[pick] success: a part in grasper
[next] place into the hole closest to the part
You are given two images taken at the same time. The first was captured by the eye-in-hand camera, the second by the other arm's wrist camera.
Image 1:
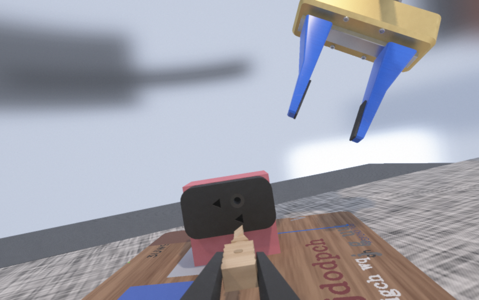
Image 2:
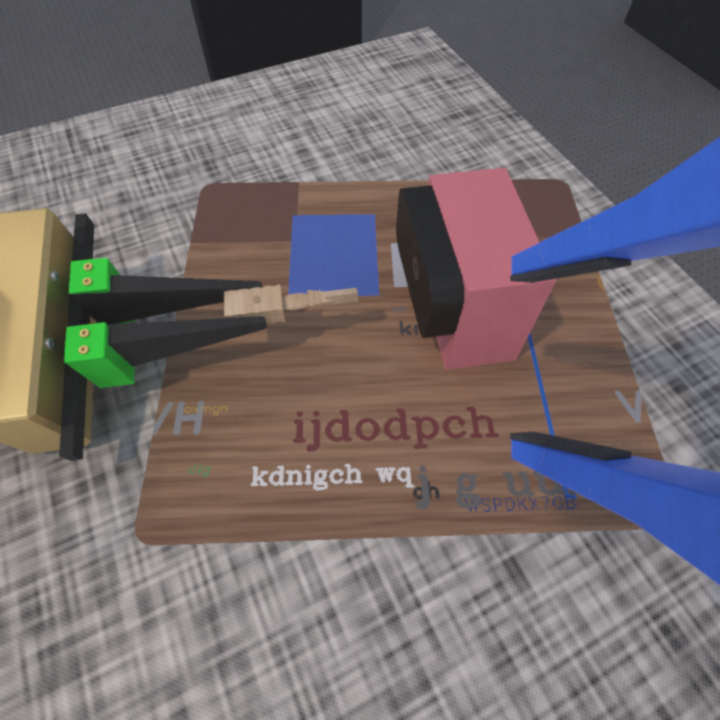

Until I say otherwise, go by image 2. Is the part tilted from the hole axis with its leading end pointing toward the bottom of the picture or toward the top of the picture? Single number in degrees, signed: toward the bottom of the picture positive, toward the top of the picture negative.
0
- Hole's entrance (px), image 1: [240, 219]
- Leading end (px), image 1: [240, 230]
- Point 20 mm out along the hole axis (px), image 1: [240, 226]
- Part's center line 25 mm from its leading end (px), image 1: [240, 243]
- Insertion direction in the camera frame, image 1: [0.00, 0.00, 1.00]
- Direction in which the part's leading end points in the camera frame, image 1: [0.00, 0.00, 1.00]
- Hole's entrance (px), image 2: [413, 287]
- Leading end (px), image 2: [357, 294]
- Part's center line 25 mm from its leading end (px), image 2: [308, 300]
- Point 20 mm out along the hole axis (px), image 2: [374, 292]
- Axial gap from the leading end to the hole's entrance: 2.89 cm
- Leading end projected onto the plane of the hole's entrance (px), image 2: [413, 287]
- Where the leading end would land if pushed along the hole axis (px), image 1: [240, 219]
